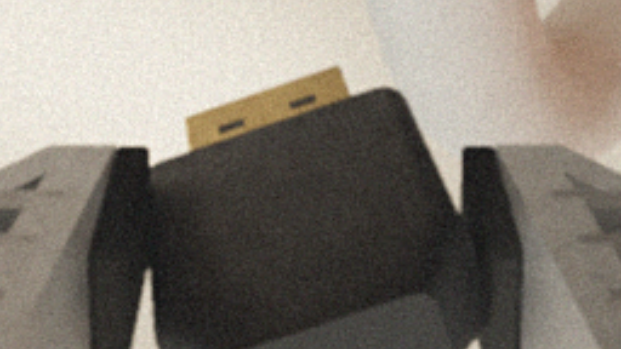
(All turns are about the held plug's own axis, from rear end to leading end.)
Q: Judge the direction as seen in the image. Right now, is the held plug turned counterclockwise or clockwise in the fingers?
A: Counterclockwise
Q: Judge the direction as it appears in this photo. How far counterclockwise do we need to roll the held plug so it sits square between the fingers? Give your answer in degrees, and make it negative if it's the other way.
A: -18
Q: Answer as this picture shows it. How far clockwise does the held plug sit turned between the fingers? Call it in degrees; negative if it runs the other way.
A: -18
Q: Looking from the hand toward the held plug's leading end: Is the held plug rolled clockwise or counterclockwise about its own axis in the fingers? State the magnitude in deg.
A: Counterclockwise, 18°
